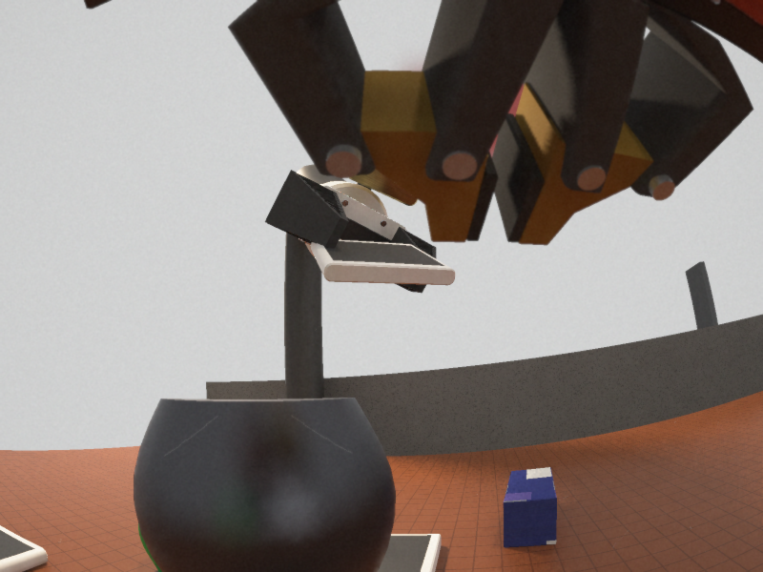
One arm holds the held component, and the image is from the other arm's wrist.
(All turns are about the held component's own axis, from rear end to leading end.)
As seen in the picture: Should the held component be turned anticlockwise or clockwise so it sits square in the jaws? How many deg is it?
Clockwise, 23°
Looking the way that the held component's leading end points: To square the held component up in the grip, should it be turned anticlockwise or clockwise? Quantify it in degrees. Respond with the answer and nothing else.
Anticlockwise, 23°
